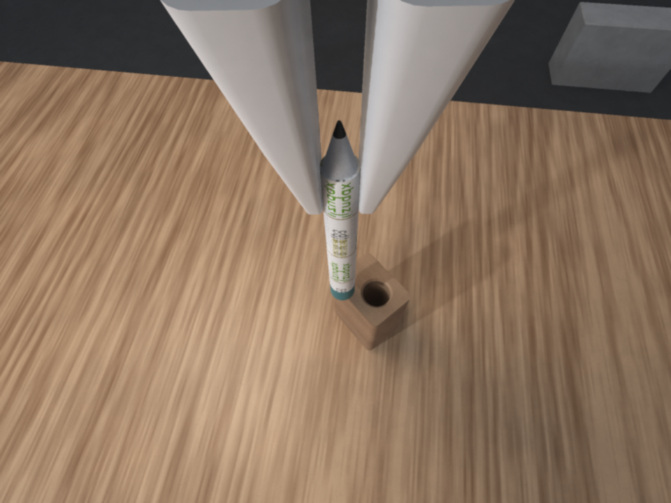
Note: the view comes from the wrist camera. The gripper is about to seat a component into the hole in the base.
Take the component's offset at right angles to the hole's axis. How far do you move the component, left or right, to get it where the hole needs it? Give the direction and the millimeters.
19.7 mm right
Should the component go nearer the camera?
No
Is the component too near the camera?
Yes
